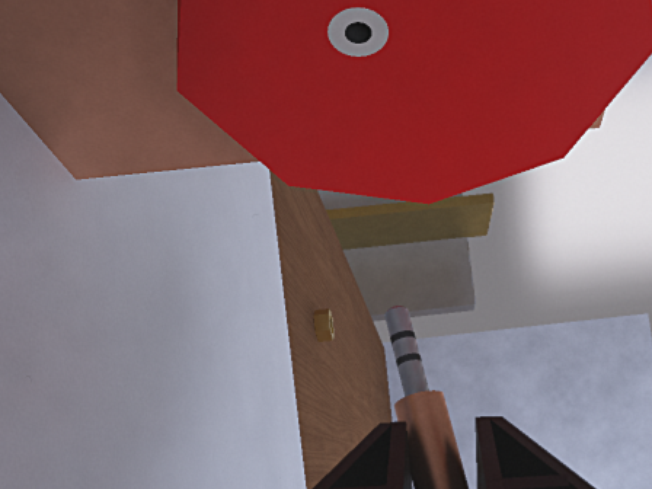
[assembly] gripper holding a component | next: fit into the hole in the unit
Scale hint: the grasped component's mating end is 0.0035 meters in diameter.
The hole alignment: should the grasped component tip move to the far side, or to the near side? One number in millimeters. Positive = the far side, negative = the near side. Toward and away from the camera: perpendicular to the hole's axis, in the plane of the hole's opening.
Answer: -11
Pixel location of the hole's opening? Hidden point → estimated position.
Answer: x=358, y=32
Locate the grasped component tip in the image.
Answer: x=395, y=309
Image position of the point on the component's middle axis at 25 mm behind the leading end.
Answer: x=438, y=477
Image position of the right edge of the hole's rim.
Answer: x=371, y=32
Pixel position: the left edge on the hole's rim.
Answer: x=344, y=33
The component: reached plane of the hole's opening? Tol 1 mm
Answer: No
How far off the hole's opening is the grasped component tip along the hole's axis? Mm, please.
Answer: 39 mm
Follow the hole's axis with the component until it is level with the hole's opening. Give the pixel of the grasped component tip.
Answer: x=373, y=88
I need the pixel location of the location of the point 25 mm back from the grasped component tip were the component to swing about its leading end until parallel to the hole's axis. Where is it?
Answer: x=413, y=482
